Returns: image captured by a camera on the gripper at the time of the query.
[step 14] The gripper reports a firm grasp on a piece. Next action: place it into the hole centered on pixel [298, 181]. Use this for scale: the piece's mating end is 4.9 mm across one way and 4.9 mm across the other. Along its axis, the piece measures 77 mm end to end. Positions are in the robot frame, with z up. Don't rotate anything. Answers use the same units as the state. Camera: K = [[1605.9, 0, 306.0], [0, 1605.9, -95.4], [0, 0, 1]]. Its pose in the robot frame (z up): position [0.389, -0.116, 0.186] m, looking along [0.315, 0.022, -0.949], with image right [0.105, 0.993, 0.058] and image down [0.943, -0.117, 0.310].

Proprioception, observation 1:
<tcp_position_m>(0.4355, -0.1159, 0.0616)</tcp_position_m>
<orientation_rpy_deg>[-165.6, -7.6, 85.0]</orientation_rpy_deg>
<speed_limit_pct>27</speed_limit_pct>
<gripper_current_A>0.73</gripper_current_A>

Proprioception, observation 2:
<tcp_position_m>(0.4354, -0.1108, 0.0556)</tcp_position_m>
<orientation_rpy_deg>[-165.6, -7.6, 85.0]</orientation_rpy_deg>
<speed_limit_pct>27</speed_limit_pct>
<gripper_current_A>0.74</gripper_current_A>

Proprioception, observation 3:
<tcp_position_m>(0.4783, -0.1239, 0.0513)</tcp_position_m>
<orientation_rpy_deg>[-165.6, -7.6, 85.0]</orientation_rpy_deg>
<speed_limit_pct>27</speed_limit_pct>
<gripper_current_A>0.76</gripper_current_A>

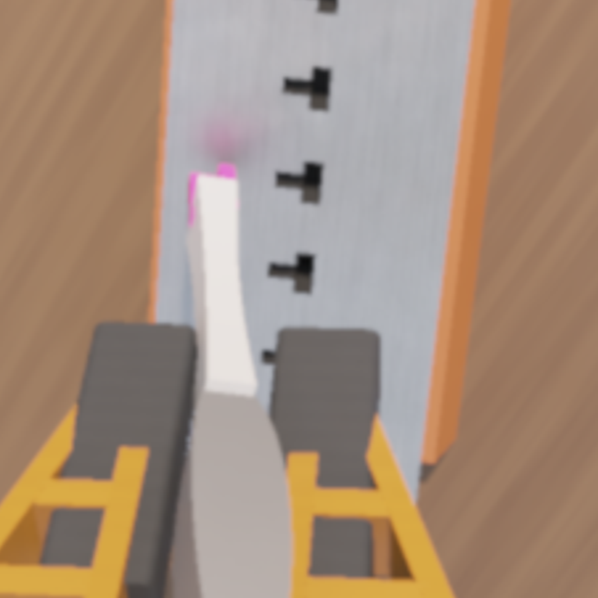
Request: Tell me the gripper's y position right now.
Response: -0.1239 m

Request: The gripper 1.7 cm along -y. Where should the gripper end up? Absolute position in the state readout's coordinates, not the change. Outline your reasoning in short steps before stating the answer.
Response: Now at (0.4783, -0.1239, 0.0513)
Move by (0.0000, -0.0170, 0.0000)
x: 0.4783 + 0.0000 = 0.4783
y: -0.1239 - 0.0170 = -0.1409
z: 0.0513 + 0.0000 = 0.0513
=> (0.4783, -0.1409, 0.0513)

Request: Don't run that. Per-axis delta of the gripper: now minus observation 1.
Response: (0.0428, -0.0080, -0.0103)

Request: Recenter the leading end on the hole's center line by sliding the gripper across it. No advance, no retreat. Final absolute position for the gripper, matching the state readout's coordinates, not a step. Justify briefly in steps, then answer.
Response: Now at (0.4783, -0.1239, 0.0513)
Move by (0.0022, 0.0099, 0.0014)
x: 0.4783 + 0.0022 = 0.4805
y: -0.1239 + 0.0099 = -0.1140
z: 0.0513 + 0.0014 = 0.0527
=> (0.4805, -0.1140, 0.0527)
